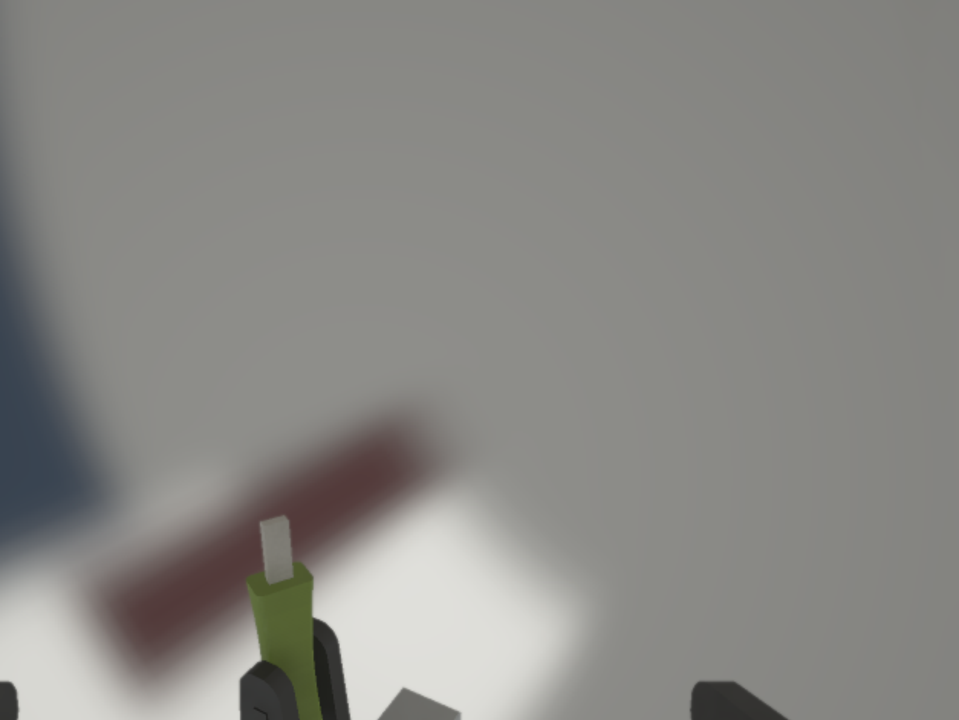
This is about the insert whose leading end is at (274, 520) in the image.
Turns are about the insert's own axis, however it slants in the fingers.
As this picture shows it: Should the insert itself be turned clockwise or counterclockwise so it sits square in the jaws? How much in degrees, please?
counterclockwise, 29.7°

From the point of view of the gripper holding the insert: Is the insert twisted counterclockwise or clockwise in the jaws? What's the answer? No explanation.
counterclockwise

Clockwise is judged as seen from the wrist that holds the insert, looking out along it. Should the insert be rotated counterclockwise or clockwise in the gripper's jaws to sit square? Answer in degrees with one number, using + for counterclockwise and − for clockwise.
-29.7
